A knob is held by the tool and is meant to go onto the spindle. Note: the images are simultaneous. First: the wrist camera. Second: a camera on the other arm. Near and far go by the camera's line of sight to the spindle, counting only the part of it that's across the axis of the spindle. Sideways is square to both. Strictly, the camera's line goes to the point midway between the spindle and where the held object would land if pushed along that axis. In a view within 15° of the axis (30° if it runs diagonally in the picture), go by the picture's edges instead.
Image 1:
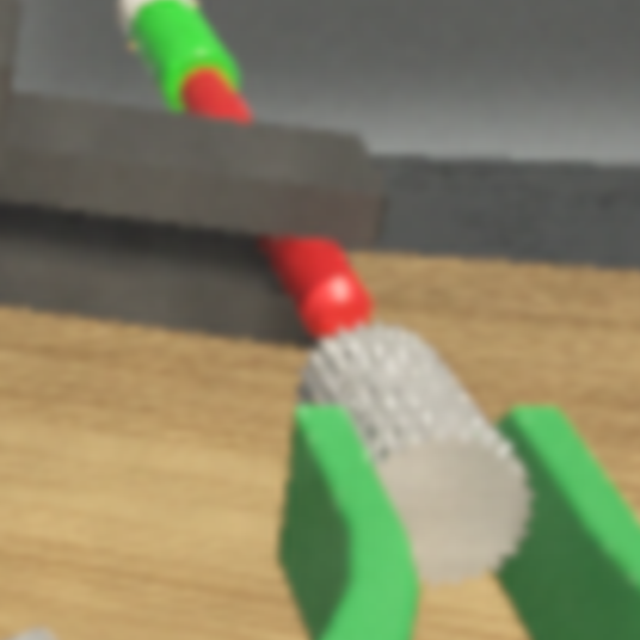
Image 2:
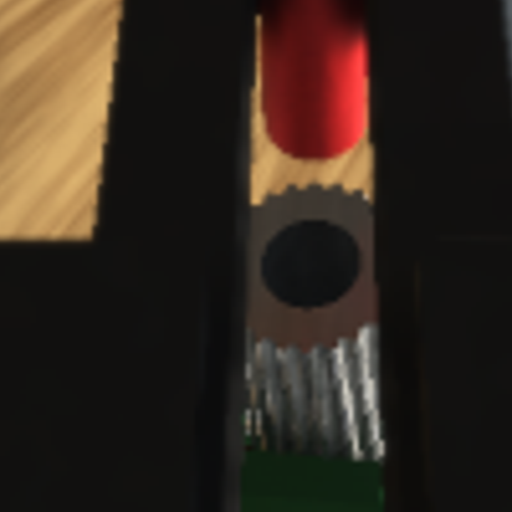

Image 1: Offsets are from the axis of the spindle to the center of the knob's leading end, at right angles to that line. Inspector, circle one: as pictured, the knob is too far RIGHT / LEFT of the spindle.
Left
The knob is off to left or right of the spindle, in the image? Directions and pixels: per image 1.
Left
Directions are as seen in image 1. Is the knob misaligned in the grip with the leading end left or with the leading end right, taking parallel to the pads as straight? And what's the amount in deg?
2.1 degrees right
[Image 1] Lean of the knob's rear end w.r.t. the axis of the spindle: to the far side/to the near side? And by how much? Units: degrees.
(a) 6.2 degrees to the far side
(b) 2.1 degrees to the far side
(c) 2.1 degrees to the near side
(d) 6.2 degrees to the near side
d
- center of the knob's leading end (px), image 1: [369, 391]
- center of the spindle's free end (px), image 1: [342, 317]
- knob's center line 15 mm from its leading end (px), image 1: [418, 468]
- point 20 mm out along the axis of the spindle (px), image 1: [408, 424]
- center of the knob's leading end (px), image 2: [310, 263]
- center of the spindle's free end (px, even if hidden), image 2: [314, 129]
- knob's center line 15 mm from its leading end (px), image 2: [332, 380]
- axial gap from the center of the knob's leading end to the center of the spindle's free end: 13.8 mm
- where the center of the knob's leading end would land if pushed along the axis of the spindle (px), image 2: [308, 148]
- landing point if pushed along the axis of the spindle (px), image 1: [326, 320]
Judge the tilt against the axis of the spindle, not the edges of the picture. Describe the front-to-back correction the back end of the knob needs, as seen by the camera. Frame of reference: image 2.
Leaning away from the camera
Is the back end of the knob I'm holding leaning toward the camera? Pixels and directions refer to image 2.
Yes.
